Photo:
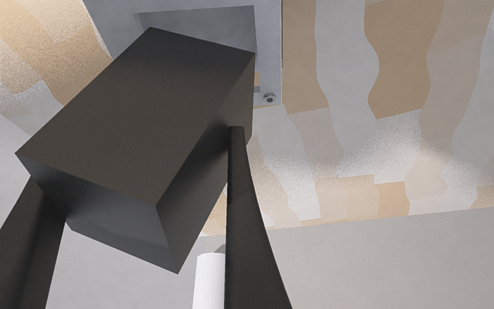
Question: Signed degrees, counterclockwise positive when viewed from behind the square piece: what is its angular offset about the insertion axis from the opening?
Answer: -5

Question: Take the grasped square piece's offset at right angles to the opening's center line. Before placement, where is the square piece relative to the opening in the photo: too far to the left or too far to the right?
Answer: It's too far to the right.

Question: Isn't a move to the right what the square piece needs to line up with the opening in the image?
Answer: No

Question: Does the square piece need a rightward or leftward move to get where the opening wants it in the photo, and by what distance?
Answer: Leftward, 1.8 mm

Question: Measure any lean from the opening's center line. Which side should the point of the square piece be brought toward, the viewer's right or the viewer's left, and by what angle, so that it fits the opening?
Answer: The viewer's left, 21°

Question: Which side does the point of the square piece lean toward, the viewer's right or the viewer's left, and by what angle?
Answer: The viewer's right, 21°

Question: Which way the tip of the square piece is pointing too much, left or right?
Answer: It points too much to the right.

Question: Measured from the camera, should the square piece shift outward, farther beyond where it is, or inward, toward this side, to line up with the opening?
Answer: Inward

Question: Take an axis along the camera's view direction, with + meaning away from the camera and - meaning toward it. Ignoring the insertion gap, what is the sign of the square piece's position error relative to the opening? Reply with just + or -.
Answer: +

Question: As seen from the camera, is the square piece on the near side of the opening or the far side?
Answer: far

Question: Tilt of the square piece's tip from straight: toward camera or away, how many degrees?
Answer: Away, 2°
